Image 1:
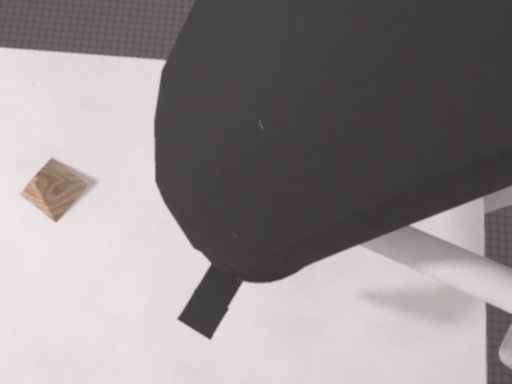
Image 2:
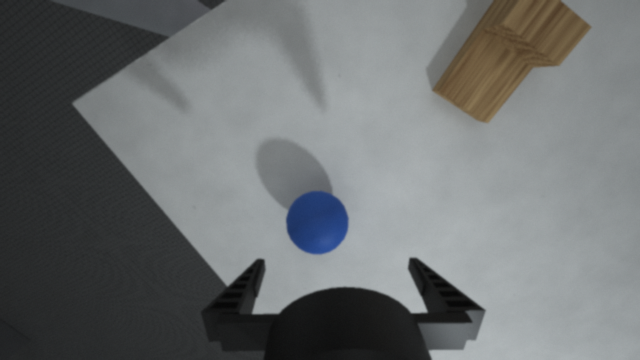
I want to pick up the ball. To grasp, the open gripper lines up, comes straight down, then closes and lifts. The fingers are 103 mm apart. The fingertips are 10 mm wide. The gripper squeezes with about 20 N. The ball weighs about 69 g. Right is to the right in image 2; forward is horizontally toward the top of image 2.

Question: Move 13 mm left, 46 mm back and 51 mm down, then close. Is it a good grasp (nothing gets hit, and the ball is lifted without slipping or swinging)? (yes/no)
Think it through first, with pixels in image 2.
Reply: Open fingertips: (267, 265) and (371, 265)
Their height above the table: 42 mm
Way in: clear.
Between the pads: nothing. They close 10 mm to the side of it.
Answer: no

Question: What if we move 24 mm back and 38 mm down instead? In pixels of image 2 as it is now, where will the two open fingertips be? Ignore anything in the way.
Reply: (276, 255) and (390, 254)

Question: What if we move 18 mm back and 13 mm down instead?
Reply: (270, 270) and (399, 269)

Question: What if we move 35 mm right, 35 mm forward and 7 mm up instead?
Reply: (313, 227) and (474, 226)

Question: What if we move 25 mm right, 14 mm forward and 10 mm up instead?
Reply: (298, 258) and (455, 257)
